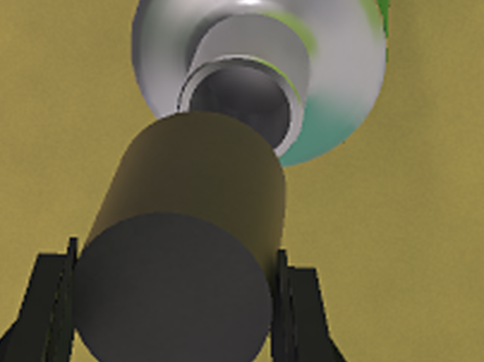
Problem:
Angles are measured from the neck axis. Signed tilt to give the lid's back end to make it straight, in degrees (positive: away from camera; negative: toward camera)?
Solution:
+3.7°
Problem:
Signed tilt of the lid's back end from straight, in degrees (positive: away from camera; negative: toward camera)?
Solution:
-3.7°
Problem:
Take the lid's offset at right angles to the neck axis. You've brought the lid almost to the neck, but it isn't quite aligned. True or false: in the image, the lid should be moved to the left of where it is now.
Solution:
False
